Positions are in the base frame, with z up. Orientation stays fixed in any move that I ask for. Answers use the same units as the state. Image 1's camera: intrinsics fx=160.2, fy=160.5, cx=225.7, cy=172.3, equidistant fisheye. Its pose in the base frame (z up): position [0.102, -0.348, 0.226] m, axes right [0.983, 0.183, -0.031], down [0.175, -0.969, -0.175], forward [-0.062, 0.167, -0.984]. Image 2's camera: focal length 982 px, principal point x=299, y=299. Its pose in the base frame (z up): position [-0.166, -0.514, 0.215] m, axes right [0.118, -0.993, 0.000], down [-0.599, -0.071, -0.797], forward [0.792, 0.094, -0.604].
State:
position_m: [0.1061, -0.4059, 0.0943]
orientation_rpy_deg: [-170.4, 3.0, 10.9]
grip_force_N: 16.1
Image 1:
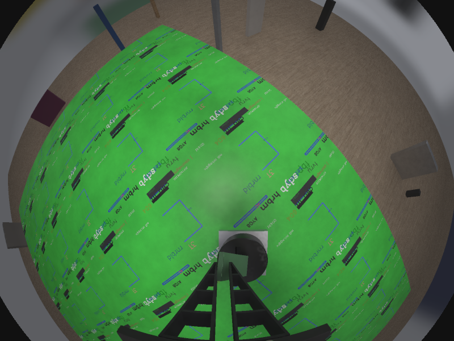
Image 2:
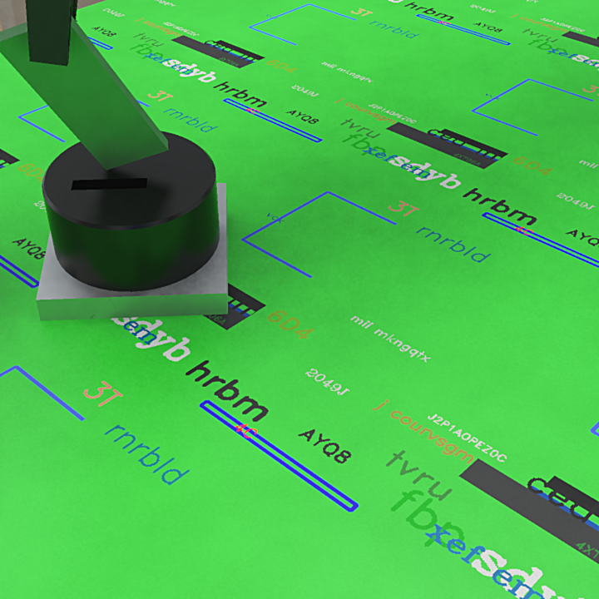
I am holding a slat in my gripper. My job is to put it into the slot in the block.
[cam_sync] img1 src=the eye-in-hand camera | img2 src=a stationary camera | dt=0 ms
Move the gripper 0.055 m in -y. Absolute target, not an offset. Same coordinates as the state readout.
[0.1061, -0.4609, 0.0943]

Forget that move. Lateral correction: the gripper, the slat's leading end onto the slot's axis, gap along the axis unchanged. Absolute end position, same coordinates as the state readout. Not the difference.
[0.0950, -0.3982, 0.0934]

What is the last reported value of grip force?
16.1 N
